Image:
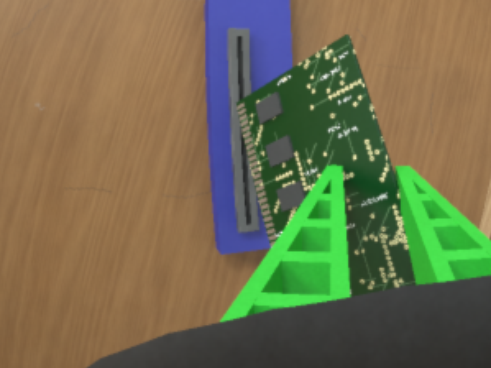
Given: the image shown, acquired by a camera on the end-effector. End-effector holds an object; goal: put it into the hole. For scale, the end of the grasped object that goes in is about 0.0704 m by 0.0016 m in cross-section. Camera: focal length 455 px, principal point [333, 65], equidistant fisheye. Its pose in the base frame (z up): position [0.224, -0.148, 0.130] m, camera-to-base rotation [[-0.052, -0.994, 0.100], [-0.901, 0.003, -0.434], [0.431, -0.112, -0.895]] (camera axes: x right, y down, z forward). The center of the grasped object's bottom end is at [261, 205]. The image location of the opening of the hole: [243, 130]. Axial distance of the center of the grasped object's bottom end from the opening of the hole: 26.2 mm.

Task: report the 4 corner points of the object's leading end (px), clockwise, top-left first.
[236, 107], [239, 107], [291, 307], [287, 309]

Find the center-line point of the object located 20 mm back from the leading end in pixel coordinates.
[306, 188]

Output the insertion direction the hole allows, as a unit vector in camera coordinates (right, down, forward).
[-0.43, 0.11, 0.90]

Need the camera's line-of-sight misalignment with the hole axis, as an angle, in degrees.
14

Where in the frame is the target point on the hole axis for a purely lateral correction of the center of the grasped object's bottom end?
[263, 132]

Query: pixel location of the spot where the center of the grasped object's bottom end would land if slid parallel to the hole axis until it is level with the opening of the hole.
[241, 193]

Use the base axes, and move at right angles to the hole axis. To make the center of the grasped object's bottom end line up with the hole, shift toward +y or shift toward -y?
-y

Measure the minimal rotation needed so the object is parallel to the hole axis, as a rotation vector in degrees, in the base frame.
[-28, -21, 0]

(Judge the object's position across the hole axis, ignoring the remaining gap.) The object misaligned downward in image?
Yes

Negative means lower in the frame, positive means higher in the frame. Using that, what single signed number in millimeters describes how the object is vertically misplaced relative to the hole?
-23 mm

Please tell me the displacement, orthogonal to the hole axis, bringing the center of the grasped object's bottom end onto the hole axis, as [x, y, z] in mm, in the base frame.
[23.1, -2.1, 0.0]

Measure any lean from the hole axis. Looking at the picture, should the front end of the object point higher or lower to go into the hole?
higher

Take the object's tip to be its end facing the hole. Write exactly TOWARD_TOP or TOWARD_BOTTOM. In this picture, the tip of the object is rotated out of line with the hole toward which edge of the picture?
TOWARD_BOTTOM

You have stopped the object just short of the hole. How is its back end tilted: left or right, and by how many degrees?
Right, 26°

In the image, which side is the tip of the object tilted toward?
Left

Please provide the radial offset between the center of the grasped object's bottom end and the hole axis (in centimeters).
2.3
